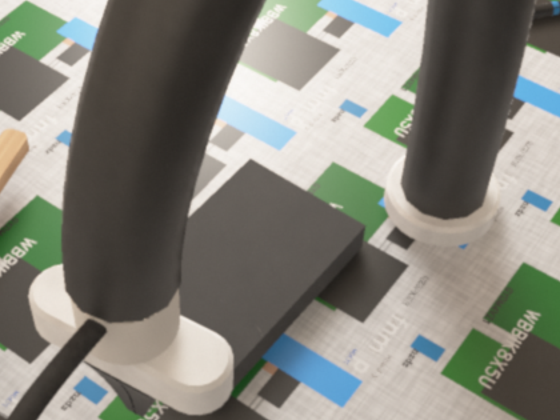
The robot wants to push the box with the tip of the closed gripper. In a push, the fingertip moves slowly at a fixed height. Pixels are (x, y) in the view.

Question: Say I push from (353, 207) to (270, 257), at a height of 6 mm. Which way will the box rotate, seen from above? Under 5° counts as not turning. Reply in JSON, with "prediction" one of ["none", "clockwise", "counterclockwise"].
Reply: {"prediction": "none"}

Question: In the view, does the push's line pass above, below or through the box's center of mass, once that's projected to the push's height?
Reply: Through it

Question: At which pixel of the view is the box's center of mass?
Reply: (236, 272)

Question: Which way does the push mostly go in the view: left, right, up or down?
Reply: left
